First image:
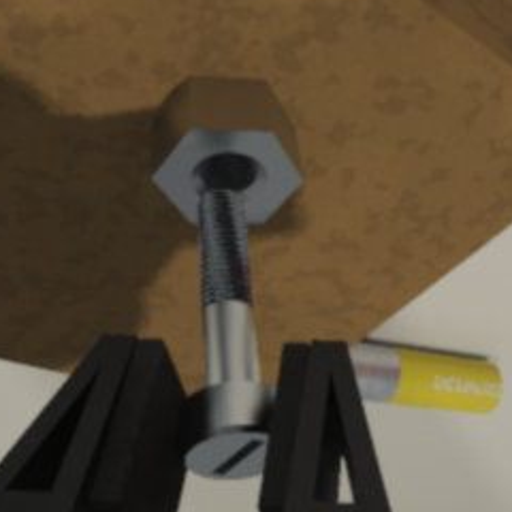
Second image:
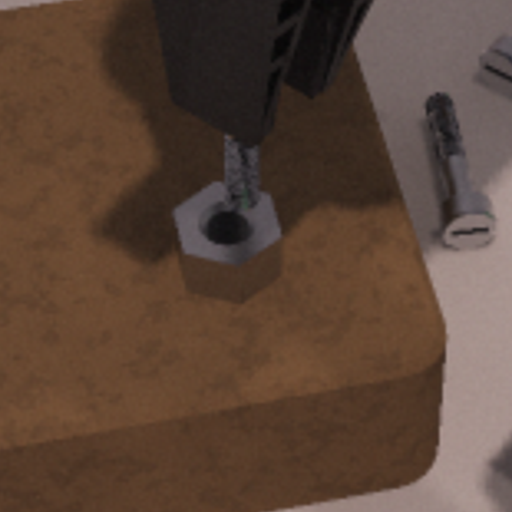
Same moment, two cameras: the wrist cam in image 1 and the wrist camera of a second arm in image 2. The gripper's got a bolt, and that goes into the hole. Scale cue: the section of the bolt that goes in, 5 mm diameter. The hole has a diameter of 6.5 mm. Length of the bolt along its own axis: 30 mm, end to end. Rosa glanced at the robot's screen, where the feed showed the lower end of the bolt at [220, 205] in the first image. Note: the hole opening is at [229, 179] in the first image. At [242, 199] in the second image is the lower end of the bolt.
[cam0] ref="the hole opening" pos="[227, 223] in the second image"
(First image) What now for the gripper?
Tilt the bolt's rear end 2° further from the camera, pivoting on its leading end. Move the bolt 1.1 mm to the right and 2.1 mm further from the camera. Then slide it straight in.
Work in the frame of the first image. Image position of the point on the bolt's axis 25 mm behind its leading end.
[234, 409]
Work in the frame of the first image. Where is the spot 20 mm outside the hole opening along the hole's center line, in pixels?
[240, 326]
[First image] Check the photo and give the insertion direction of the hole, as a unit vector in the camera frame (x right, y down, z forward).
[-0.17, -0.81, 0.56]
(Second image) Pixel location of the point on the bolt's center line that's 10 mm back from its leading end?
[242, 152]
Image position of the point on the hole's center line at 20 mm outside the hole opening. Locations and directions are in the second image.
[222, 125]
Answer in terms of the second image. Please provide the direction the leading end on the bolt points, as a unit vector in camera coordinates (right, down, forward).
[-0.05, 0.49, 0.87]
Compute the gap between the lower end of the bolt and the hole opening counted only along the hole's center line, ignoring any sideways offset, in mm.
5.8 mm
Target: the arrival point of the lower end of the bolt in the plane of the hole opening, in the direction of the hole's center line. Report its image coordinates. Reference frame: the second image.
[243, 226]
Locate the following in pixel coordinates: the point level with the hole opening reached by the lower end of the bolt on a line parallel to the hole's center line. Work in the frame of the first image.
[218, 166]
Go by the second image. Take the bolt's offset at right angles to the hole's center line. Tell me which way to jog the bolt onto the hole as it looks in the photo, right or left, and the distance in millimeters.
Left, 2.3 millimeters
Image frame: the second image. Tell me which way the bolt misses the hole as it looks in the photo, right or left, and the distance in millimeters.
Right, 2.3 millimeters
